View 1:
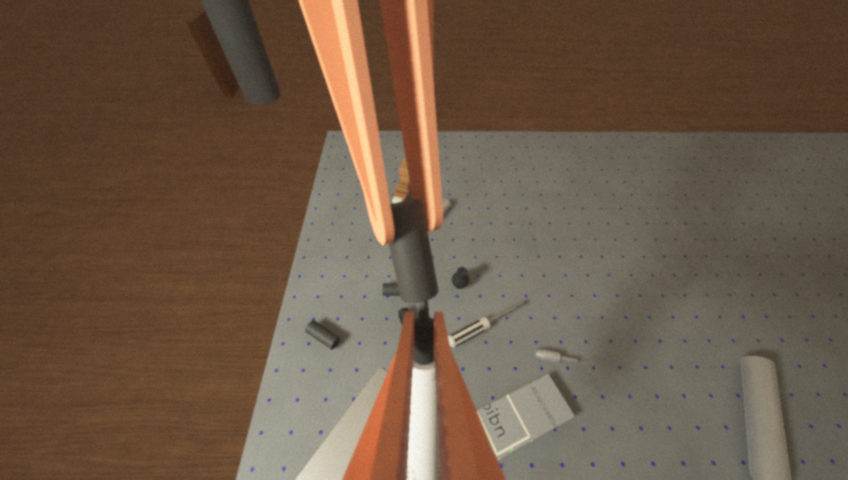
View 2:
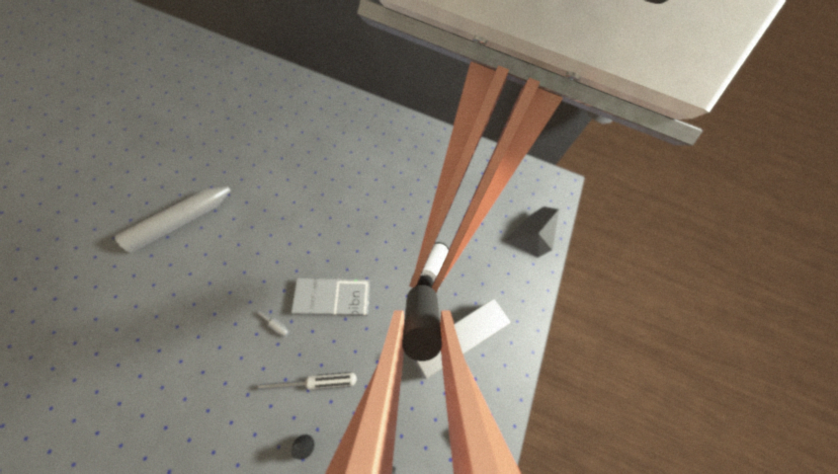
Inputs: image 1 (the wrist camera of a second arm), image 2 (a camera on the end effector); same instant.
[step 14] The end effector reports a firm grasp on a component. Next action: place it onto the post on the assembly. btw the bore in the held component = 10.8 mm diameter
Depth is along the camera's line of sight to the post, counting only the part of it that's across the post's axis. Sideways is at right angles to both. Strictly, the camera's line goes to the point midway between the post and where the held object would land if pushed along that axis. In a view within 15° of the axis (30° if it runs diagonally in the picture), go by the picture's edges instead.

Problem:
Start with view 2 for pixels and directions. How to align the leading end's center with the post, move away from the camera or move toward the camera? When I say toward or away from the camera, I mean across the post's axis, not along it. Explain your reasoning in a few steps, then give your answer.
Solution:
View 2: leading end at (421, 299), post at (417, 301)
View 1: leading end at (419, 294), post at (424, 296)
Let g be the gap along the axis, d the offset away from view 2's camera, and s the offset to the right in view 2
s ≈ 1.6 mm
In view 2 it looks -1.8 mm out along the axis: 0.4 g + 0.92 d - 0.01 s = -1.8
In view 1 it looks 0.8 mm out along the axis: 0.89 g + 0.46 d - 0.01 s = 0.8
Solving: g = 2.5 mm, d = -3.0 mm
=> away
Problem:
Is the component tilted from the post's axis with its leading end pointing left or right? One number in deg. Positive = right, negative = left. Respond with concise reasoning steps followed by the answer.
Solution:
Leading end at (421, 299)
30 mm back along its center line: (422, 338)
If it were straight, that would be at (409, 329)
The difference has a component of 15.2 px right
At about 2.77 px/mm, that's 15.2 / 2.77 = 5.5 mm
Its rear end leans asin(5.5 / 30) = 11° that way, so its leading end points left
=> -11
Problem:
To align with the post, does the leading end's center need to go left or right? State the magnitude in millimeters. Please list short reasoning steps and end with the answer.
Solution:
Leading end at (421, 299), post at (417, 301)
Gap along the axis ≈ 2.5 mm
Pushed straight on, it lands at (422, 297)
Its miss has a component of 3.4 px right
Scale that way ≈ 2.16 px/mm
Offset = 3.4 / 2.16 = 1.6 mm
=> left, 1.6 mm
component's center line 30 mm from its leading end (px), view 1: (403, 214)
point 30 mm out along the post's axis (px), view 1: (424, 218)
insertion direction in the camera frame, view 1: [0.00, 0.96, 0.30]
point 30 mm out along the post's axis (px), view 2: (404, 331)
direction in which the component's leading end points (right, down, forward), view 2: [0.01, -0.29, 0.96]
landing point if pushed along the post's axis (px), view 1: (419, 300)
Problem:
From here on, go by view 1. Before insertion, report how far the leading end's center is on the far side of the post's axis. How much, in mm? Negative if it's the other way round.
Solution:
-3.0
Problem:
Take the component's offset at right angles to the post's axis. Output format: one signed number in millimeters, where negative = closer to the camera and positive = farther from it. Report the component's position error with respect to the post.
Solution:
-3.0
